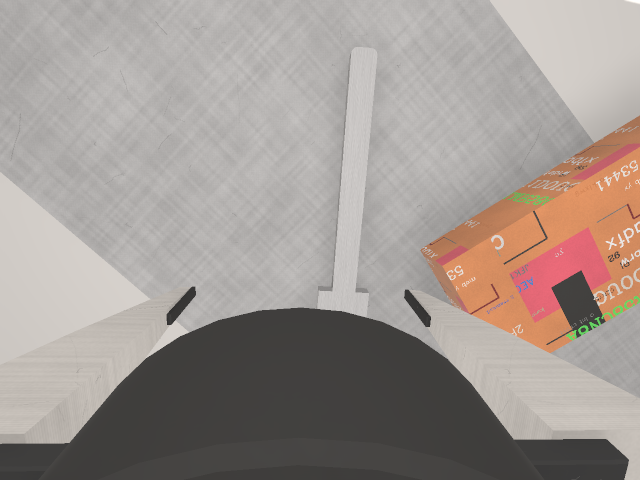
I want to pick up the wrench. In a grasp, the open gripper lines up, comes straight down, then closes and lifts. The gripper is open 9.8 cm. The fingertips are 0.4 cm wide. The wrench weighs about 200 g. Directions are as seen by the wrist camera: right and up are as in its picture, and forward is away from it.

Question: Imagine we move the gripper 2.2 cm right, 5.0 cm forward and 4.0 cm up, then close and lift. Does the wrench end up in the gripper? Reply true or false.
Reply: true
